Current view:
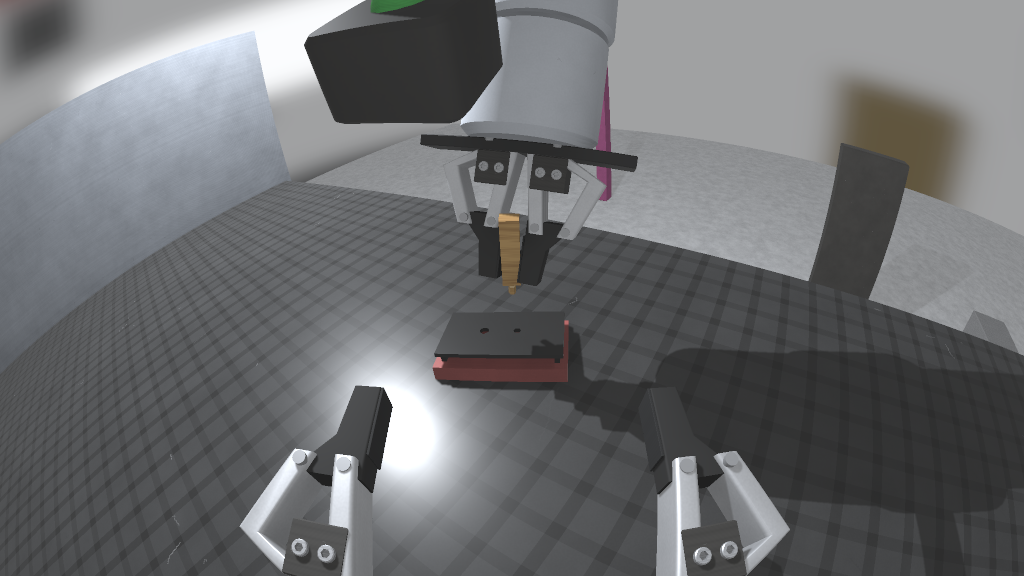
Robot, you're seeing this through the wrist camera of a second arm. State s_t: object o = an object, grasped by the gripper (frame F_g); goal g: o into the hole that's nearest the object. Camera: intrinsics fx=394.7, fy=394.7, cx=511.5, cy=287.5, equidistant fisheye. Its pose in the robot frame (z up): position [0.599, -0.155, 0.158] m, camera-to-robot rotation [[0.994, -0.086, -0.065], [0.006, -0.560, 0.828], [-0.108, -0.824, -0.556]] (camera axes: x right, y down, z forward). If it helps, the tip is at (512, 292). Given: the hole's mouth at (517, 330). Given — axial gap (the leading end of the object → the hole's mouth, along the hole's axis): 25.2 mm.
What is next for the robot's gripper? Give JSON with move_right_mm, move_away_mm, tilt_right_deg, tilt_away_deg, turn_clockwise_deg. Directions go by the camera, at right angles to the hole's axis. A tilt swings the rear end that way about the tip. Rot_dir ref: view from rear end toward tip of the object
{"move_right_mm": 0.4, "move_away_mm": -1.0, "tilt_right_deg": -3, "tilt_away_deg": 16, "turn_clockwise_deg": 5}

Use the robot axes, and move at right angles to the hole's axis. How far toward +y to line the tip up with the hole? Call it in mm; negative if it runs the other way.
-1.0

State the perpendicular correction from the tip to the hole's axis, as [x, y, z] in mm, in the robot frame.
[0.5, -1.0, 0.1]

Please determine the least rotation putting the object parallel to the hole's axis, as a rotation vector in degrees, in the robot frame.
[-16, -4, 1]
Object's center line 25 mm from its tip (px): (510, 258)
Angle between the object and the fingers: 31.6°
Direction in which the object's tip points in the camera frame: [0.03, 0.71, 0.70]
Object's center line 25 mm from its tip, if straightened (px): (507, 251)
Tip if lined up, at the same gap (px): (513, 293)
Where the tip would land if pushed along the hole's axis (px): (516, 329)
